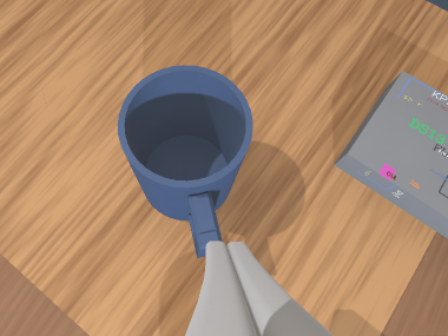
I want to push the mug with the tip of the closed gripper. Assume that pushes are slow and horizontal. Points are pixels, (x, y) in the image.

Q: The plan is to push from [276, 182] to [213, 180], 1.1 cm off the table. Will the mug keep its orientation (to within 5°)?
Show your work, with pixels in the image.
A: In the image, it goes mostly left.
The center of mass is at [188, 166]. Projected to the push's height, it's at [188, 178].
The push's line passes through the center of mass.
Pushing left, through the center of mass, slides it with almost no turn.
Answer: Yes.
